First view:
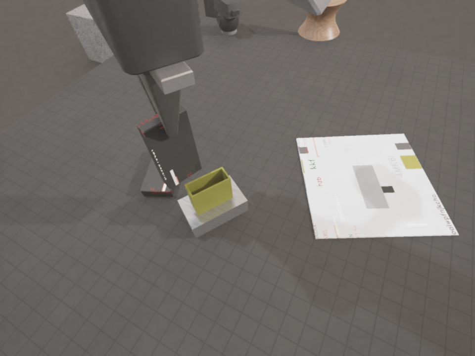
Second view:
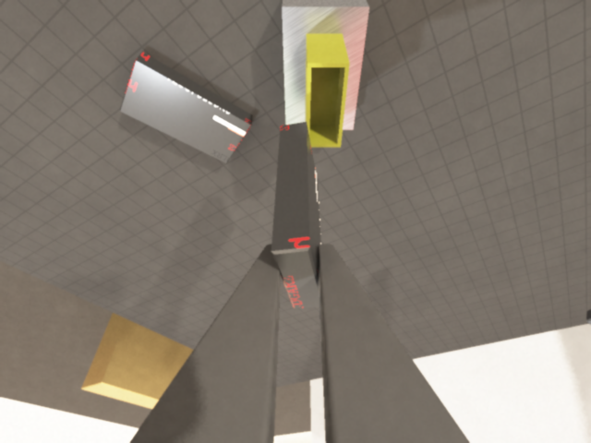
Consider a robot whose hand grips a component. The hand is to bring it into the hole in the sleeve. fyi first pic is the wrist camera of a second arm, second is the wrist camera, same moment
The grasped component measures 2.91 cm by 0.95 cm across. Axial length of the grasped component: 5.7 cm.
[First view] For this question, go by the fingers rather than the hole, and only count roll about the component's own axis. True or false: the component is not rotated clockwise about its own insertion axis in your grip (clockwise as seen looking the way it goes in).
True
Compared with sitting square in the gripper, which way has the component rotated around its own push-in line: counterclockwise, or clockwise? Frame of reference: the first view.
It has rotated counterclockwise, by 10 degrees.
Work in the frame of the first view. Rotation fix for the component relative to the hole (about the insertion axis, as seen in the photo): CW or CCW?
CW
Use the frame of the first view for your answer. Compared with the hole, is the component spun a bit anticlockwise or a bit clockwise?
anticlockwise
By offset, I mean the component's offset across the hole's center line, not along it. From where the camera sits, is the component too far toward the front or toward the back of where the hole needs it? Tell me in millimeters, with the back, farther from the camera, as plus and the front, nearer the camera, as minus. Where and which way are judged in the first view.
+6.3 mm
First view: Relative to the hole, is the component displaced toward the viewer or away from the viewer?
Away from the viewer
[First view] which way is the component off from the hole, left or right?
left
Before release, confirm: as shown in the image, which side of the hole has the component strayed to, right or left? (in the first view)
Left
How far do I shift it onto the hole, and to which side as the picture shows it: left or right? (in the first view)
16.6 mm to the right
